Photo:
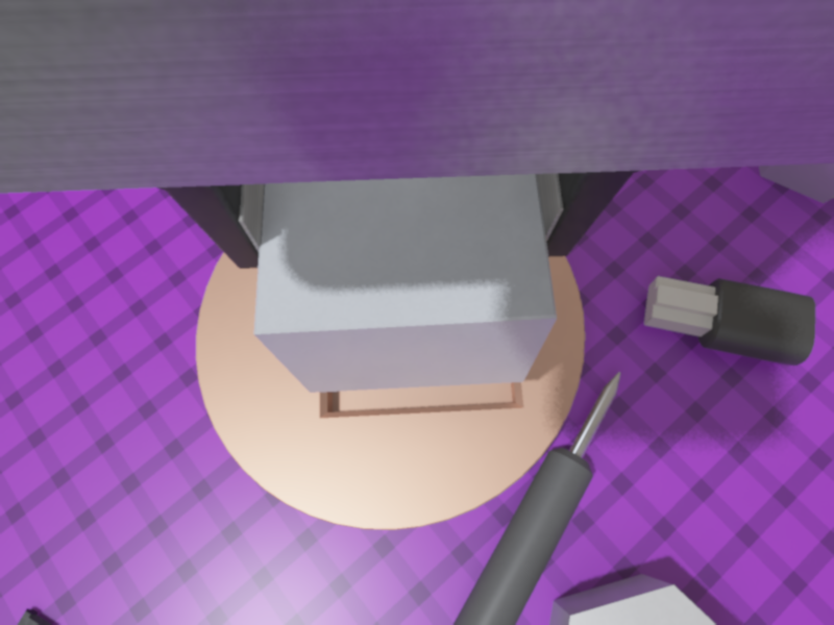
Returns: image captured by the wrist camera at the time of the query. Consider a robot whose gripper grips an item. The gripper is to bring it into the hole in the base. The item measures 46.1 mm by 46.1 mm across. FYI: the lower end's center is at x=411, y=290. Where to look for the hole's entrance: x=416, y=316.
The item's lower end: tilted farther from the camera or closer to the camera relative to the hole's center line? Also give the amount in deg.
Closer, 2°
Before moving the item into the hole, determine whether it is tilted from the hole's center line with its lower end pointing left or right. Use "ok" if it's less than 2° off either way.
ok
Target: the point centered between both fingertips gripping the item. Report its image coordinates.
x=402, y=220
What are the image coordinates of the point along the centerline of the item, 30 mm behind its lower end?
x=403, y=224
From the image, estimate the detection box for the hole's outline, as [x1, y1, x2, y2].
[325, 229, 516, 411]
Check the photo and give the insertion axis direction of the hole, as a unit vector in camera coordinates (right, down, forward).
[0.06, 0.32, 0.95]
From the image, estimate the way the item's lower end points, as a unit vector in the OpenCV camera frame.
[0.05, 0.36, 0.93]
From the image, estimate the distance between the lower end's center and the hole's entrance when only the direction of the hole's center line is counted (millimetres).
19 mm
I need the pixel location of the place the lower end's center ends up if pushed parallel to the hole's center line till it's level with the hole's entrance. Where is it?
x=416, y=316
